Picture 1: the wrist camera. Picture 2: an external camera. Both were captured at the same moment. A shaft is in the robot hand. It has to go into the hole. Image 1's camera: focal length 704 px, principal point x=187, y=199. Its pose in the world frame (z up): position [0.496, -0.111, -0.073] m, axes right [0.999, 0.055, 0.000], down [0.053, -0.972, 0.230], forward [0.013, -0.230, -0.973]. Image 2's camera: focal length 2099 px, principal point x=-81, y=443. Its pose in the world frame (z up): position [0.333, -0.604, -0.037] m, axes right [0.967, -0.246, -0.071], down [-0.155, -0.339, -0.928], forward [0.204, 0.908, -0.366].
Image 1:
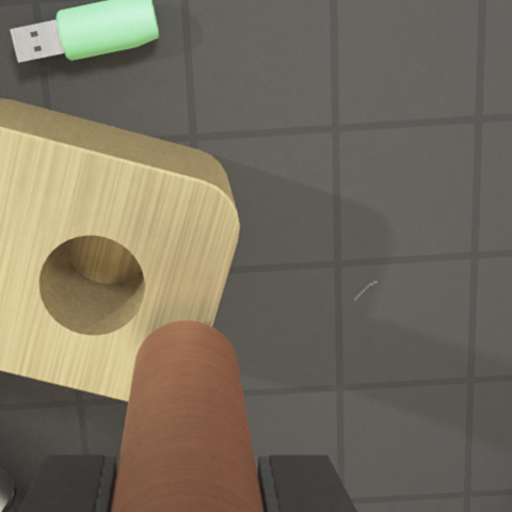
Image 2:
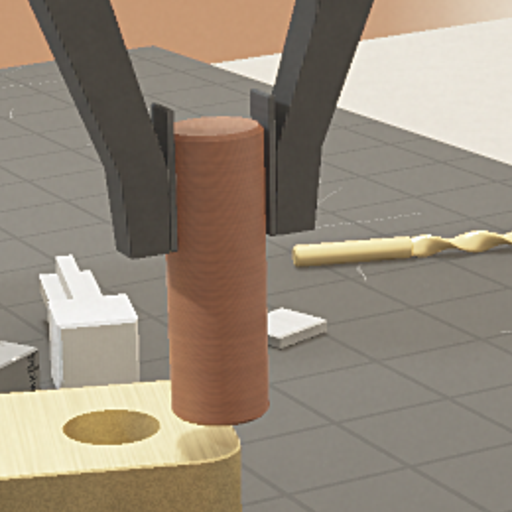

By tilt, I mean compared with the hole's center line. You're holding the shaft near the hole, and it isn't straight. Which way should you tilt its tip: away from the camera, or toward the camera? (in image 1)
toward
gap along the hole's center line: 5.7 mm
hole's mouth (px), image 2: x=111, y=427
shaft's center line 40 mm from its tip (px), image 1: x=186, y=476
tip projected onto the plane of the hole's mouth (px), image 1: x=186, y=355
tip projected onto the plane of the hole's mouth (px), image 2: x=220, y=434

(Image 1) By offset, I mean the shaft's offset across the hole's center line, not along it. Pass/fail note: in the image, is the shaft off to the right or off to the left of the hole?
Off to the right
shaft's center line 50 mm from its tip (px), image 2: x=214, y=199

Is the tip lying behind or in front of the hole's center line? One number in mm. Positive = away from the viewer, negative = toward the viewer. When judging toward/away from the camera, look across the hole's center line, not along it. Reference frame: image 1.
12.7
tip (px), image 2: x=220, y=411
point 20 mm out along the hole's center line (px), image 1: x=78, y=323
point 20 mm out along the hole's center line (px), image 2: x=108, y=346
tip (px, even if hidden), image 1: x=186, y=367
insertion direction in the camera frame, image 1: [0.00, -0.23, 0.97]
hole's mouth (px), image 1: x=91, y=286

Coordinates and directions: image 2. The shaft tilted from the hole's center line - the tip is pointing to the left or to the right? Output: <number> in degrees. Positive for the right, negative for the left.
0
